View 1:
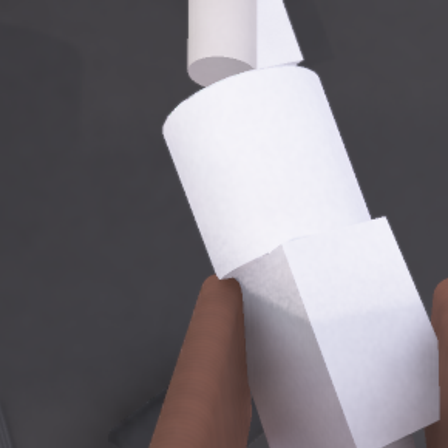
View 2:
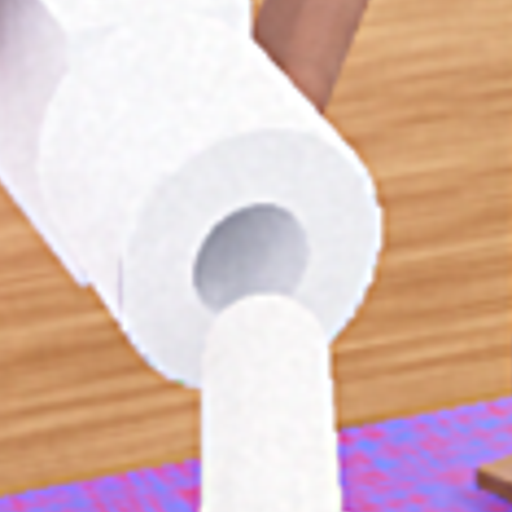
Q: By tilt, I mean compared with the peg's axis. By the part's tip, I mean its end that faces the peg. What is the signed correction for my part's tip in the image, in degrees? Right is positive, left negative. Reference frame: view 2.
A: -20°
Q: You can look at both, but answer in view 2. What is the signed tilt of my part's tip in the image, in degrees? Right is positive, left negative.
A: 20°
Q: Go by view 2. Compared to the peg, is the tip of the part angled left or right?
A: Right.
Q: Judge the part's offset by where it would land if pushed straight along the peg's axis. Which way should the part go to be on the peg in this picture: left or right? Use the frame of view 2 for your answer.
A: right
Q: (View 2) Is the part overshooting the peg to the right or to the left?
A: left
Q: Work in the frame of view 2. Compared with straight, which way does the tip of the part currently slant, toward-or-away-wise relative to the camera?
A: Away from the camera
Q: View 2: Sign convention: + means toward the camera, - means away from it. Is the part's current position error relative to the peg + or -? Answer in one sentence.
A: The error is +.
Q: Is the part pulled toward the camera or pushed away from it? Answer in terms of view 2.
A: pulled
